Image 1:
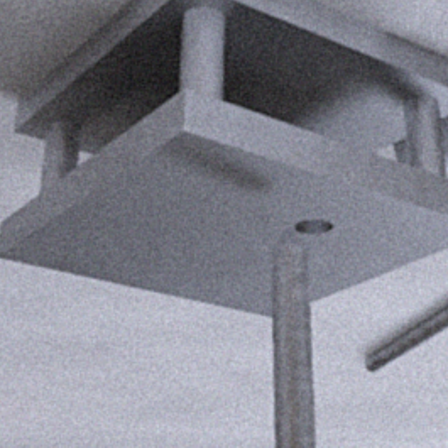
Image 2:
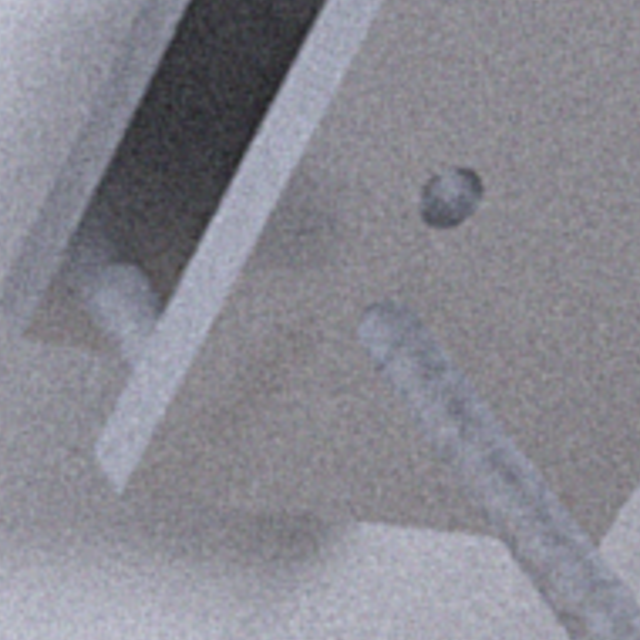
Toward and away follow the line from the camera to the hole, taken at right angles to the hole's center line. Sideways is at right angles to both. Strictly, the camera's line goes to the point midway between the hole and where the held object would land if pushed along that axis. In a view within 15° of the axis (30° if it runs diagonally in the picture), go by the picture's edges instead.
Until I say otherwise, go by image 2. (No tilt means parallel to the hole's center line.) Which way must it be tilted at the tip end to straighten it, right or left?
left

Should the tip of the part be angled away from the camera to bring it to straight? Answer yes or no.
no

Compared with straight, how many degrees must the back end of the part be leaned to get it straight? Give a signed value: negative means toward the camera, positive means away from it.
+2°

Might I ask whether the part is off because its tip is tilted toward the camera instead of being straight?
No

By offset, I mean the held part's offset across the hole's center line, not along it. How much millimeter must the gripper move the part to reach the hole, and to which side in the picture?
9 mm to the right

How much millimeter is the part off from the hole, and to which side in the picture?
9 mm to the left

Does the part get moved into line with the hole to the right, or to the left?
right
